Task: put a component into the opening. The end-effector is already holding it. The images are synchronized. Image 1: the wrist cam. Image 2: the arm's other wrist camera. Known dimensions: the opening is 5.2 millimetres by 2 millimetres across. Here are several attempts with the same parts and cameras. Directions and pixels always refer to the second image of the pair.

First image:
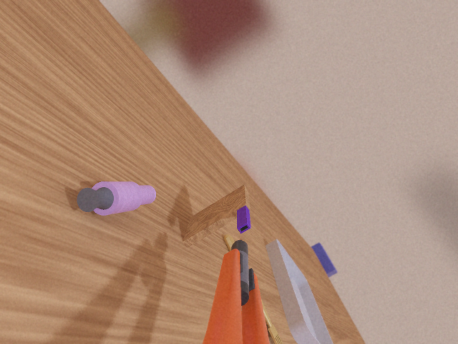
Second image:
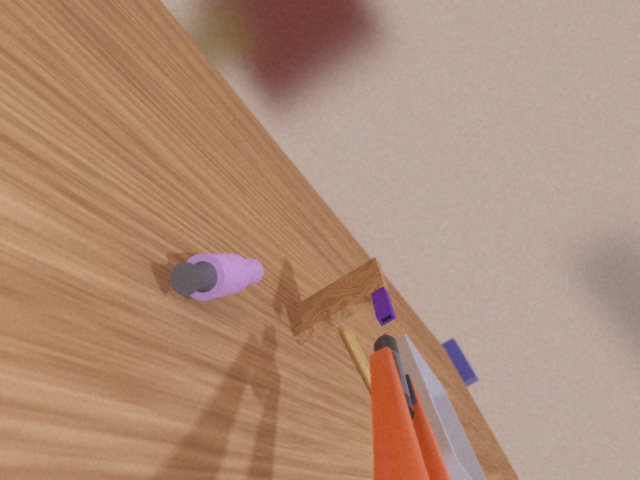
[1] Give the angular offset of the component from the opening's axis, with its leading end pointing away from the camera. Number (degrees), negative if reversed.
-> 0
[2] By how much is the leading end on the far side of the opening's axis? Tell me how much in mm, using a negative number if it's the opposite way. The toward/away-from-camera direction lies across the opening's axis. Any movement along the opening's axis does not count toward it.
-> 1.2
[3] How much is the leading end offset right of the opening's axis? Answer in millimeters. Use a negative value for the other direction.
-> -3.6
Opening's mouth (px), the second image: (386,318)
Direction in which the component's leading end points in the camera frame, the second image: [0.03, -0.27, 0.96]
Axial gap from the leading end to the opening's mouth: 14.1 mm

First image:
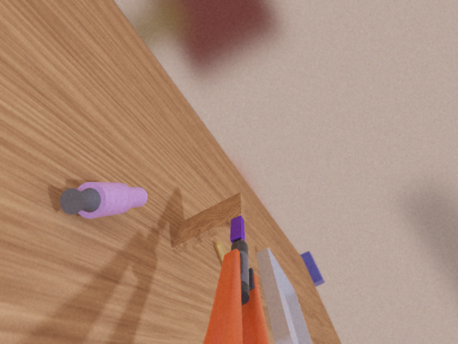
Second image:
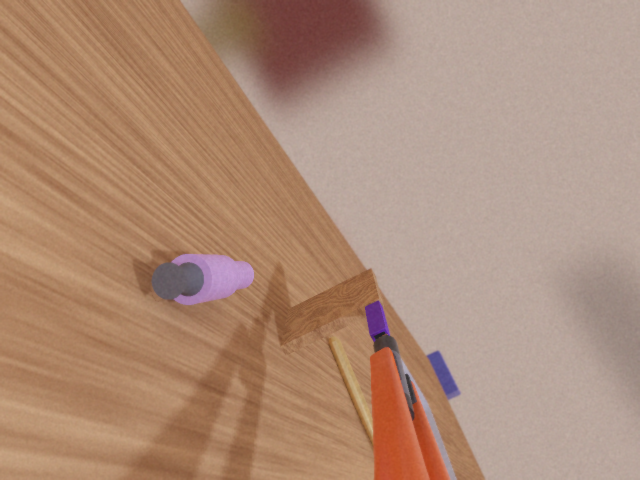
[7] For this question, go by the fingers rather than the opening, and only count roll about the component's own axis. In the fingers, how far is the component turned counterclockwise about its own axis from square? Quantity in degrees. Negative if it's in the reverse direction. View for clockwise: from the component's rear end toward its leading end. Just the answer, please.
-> 0
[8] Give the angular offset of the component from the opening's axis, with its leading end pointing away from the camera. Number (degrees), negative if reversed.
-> 0
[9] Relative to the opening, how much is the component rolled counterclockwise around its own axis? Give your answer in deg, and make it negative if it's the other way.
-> 5
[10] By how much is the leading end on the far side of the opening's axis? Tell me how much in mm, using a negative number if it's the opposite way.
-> 0.0
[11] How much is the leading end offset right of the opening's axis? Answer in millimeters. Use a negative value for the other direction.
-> 1.4
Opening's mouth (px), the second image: (380,335)
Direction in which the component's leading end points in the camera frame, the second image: [0.03, -0.27, 0.96]
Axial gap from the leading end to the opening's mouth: 1.4 mm
